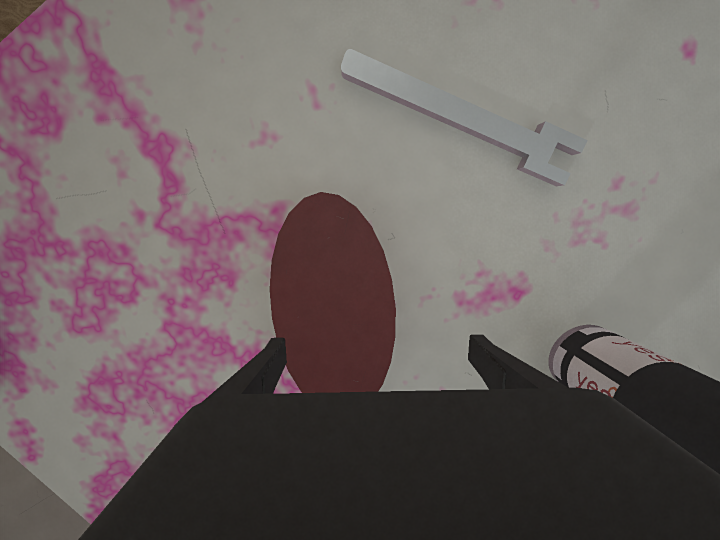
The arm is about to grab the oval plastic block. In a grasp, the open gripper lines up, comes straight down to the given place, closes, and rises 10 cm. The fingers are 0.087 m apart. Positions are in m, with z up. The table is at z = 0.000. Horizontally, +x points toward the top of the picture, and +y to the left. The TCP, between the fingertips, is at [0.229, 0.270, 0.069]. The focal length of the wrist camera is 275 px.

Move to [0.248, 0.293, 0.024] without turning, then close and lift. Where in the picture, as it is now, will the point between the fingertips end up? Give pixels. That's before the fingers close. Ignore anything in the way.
[335, 286]

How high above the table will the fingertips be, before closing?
0.024 m

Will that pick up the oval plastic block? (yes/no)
yes
